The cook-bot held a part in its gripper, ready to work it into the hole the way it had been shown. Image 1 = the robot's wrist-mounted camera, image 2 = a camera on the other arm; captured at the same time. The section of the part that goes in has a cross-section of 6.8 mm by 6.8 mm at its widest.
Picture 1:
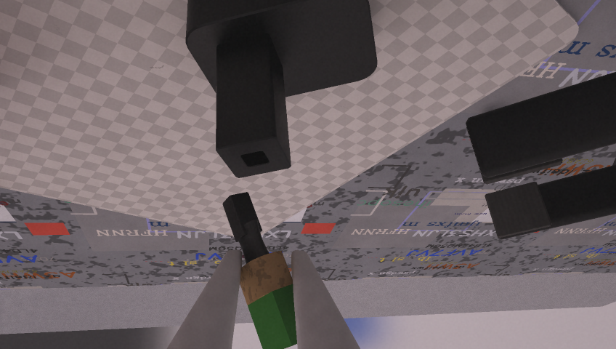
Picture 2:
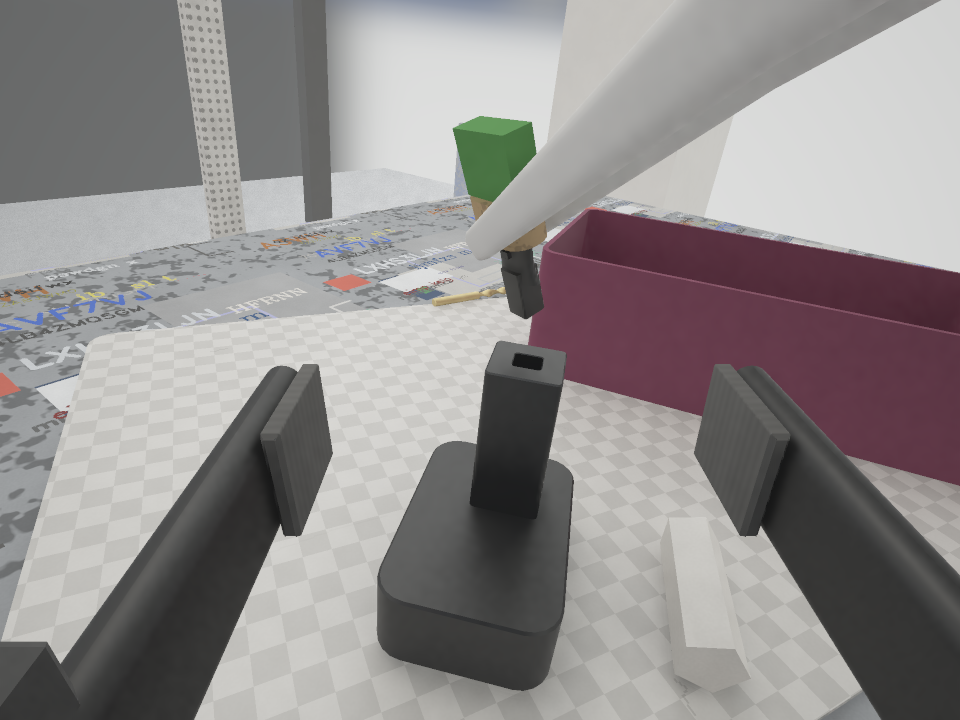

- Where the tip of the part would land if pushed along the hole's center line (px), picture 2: (521, 346)
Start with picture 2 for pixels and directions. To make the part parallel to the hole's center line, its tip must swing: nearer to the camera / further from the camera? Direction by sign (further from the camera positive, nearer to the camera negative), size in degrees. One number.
-13
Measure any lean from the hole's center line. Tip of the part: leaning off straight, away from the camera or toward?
Away
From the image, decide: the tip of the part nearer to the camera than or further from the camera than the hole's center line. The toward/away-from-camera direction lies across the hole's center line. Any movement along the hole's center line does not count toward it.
Further
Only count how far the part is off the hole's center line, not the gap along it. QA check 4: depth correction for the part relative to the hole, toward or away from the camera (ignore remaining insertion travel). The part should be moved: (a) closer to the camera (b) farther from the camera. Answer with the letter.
a
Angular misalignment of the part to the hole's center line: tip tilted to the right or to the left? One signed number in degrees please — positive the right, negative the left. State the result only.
+16
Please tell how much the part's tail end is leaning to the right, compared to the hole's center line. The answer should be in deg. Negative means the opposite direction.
-16
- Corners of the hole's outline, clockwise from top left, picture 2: (515, 352), (543, 357), (540, 370), (511, 365)
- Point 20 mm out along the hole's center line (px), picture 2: (539, 289)
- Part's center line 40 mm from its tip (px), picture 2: (497, 159)
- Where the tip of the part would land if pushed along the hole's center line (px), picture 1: (234, 168)
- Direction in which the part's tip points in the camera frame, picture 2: [0.22, 0.76, 0.61]
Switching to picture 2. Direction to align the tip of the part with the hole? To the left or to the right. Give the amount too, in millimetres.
Right, 2.2 mm
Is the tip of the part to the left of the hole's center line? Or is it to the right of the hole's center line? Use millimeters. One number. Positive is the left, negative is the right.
+2.2
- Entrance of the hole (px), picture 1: (255, 159)
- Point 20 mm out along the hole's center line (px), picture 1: (257, 216)
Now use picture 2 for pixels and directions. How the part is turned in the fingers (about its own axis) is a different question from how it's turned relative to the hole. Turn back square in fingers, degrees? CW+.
-26°
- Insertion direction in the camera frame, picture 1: [-0.09, -0.86, 0.50]
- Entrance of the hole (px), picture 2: (527, 361)
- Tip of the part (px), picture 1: (235, 197)
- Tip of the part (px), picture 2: (527, 309)
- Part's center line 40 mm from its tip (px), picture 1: (279, 321)
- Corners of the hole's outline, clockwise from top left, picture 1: (239, 155), (262, 151), (269, 162), (247, 167)
